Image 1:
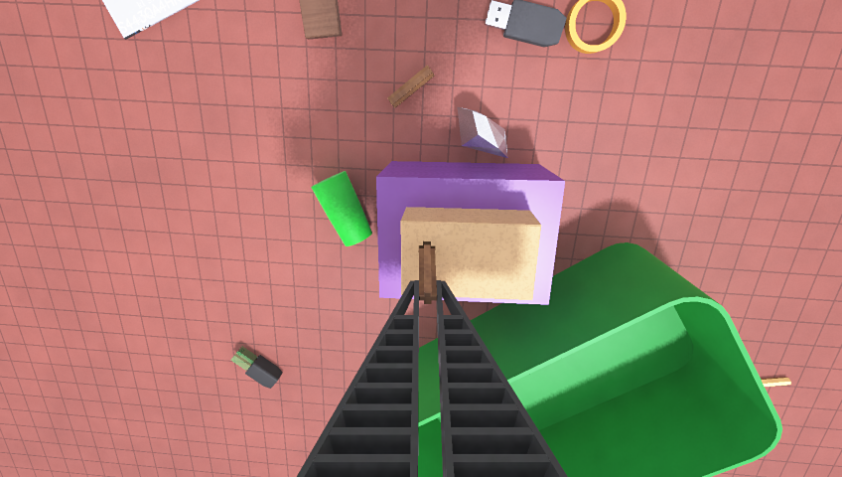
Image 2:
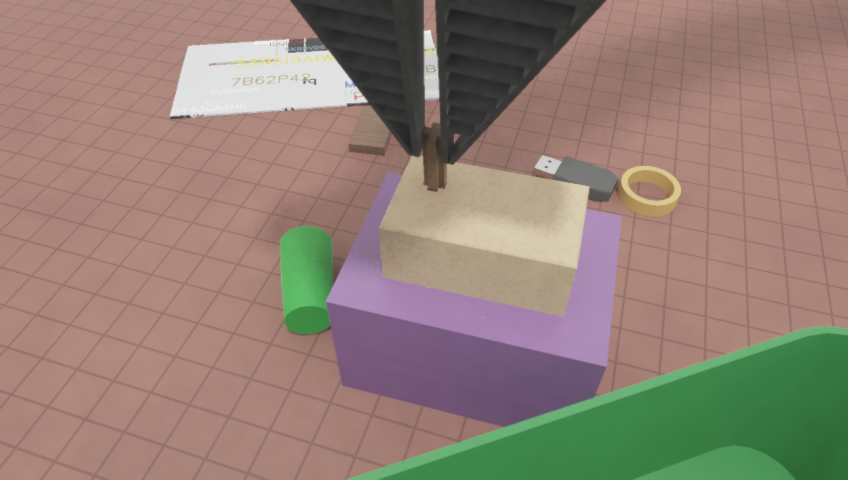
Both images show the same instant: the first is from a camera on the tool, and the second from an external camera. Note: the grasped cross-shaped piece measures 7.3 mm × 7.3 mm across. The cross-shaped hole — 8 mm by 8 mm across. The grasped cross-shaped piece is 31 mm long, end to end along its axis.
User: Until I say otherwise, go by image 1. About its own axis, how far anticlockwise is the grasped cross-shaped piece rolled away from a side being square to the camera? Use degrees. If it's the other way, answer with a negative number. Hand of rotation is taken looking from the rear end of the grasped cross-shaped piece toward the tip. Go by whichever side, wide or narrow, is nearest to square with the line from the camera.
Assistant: -1
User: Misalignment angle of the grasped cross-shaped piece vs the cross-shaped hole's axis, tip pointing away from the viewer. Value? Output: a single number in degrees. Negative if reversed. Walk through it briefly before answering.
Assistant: Tip at (427, 250)
30 mm back along its center line: (427, 297)
If it were straight, that would be at (423, 277)
The difference has a component of 20.9 px away from the viewer
At about 2.25 px/mm, that's 20.9 / 2.25 = 9.3 mm
Its rear end leans asin(9.3 / 30) = 18° that way, so its tip points toward the viewer
Final answer: -18
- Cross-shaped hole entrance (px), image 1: (426, 249)
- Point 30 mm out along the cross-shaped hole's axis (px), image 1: (422, 275)
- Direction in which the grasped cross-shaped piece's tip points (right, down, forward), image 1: [0.00, -0.61, 0.79]
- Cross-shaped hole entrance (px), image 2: (434, 183)
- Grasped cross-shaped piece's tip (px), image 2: (435, 180)
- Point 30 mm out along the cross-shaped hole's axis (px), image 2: (435, 112)
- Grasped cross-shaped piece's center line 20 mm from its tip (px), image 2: (434, 150)
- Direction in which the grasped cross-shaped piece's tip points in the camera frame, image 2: [0.03, 0.40, 0.92]
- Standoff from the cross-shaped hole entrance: 1.2 mm
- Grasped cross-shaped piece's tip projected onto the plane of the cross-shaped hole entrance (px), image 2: (435, 183)
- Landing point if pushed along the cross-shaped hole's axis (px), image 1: (427, 249)
